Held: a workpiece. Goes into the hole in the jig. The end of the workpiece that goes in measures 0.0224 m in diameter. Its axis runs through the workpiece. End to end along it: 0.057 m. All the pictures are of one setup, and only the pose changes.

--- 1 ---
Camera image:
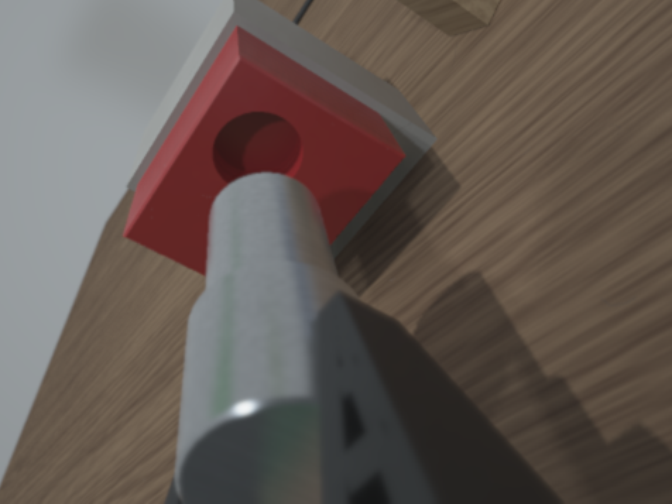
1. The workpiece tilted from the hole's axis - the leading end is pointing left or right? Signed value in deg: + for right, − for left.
0
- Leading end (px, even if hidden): (264, 216)
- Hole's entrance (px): (257, 153)
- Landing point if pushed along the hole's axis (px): (257, 153)
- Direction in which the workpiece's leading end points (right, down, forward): [0.00, -0.46, 0.89]

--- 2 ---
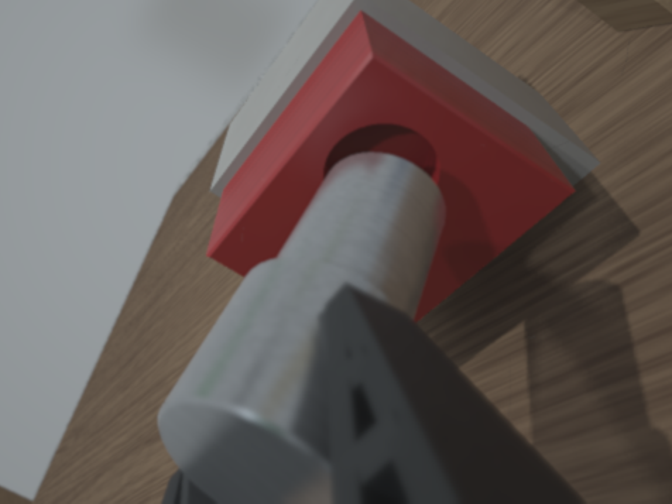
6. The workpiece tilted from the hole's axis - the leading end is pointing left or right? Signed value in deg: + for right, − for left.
21
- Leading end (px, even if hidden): (384, 197)
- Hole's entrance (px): (380, 174)
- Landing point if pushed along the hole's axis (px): (380, 174)
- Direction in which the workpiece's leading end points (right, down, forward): [0.46, -0.54, 0.70]

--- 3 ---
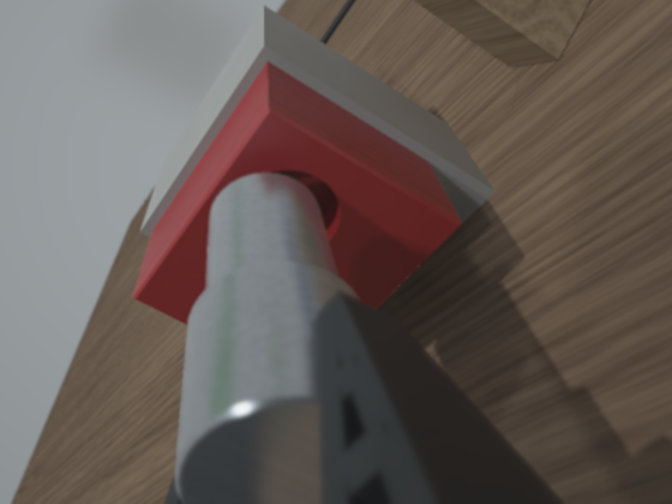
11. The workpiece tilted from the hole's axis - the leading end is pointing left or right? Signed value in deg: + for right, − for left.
-3
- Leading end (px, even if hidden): (264, 216)
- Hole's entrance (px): (287, 216)
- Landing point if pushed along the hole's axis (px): (264, 201)
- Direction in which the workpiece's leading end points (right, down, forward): [0.00, -0.46, 0.89]

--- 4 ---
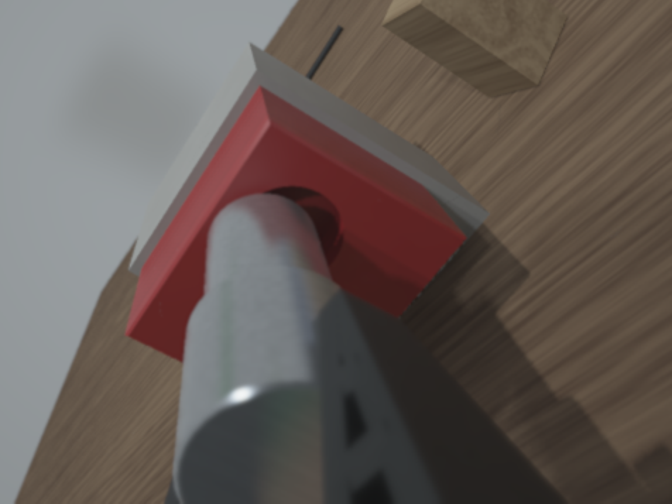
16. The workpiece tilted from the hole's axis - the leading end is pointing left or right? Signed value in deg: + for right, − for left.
0
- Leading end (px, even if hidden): (261, 239)
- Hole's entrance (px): (289, 236)
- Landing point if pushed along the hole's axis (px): (261, 238)
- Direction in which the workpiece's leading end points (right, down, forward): [0.00, -0.36, 0.93]

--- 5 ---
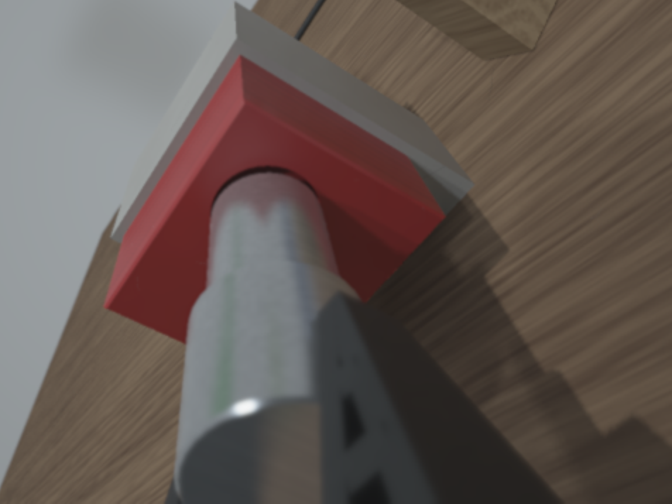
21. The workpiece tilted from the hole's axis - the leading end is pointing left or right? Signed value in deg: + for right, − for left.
0
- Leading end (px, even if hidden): (266, 217)
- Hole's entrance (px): (265, 214)
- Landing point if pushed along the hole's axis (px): (265, 214)
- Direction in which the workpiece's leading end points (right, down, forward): [0.01, -0.46, 0.89]

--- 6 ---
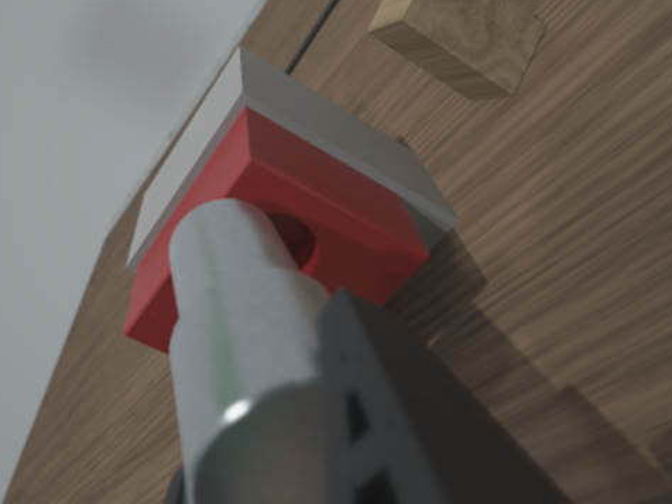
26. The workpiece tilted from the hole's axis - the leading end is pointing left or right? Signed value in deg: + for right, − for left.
-11
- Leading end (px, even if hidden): (222, 245)
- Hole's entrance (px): (269, 254)
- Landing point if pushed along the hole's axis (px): (222, 220)
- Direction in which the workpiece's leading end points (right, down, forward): [-0.18, -0.34, 0.92]
